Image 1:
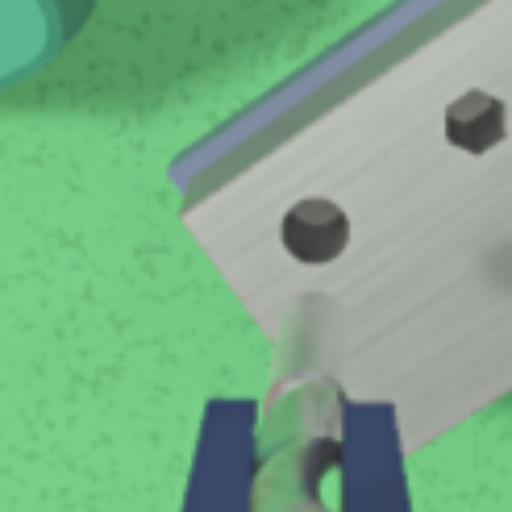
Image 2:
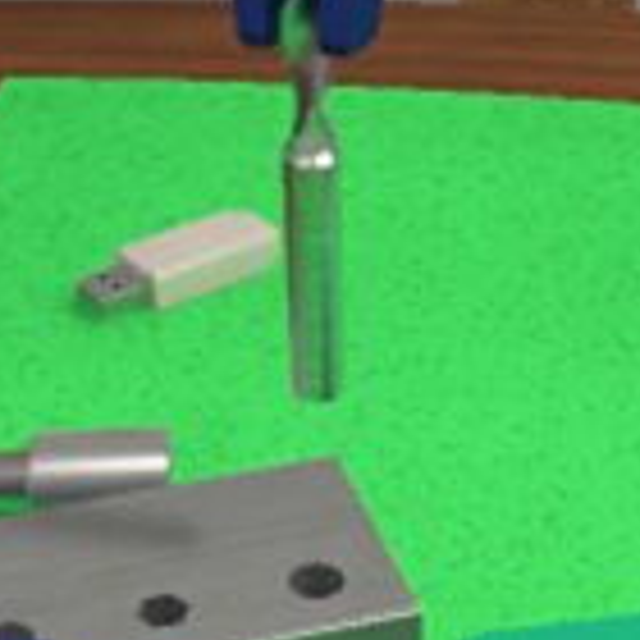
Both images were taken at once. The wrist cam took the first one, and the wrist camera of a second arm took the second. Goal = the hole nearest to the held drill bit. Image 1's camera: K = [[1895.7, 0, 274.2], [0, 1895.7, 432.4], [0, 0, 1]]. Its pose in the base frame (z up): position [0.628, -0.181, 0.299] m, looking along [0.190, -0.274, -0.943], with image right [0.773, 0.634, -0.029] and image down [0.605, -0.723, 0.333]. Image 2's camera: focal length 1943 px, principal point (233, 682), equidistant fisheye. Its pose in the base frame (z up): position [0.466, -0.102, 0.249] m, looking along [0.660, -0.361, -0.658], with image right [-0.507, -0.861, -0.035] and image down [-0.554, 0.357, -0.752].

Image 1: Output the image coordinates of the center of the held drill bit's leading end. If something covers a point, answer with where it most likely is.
(314, 324)
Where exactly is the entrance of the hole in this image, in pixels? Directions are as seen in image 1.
(315, 231)
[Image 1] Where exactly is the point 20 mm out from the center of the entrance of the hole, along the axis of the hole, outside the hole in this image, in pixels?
(313, 271)
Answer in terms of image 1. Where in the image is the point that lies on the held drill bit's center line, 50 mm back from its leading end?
(303, 441)
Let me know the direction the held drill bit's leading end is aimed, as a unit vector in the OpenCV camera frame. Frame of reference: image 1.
[0.04, -0.25, 0.97]
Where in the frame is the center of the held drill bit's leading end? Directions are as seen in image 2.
(318, 391)
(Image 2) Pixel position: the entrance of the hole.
(316, 580)
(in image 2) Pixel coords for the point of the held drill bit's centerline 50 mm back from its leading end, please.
(307, 81)
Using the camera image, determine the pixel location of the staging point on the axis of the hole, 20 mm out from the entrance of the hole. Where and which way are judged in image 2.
(314, 472)
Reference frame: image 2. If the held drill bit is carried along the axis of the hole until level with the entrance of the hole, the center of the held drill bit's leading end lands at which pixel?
(320, 569)
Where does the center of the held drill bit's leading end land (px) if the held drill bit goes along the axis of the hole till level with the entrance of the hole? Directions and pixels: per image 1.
(316, 253)
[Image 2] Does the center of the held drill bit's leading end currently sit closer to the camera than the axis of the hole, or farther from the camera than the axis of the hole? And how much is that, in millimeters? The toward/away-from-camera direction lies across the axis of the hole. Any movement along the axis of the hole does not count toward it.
farther, 2.7 mm
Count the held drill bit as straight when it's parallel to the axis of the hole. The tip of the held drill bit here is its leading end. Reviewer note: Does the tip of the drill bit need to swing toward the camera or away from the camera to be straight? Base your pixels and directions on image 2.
The tip needs to swing 5° toward the camera.
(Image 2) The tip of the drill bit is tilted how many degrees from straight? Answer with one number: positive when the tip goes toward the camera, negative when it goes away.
-5°
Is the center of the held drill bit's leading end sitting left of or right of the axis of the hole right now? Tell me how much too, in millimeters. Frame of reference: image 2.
right, 0.7 mm
